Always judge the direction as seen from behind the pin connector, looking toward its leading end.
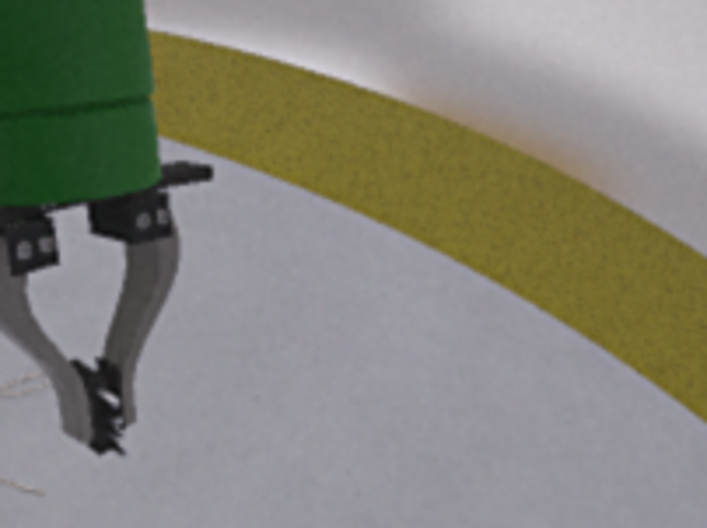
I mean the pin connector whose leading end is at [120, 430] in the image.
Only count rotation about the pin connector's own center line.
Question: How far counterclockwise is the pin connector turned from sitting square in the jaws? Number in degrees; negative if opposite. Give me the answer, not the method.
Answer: -7
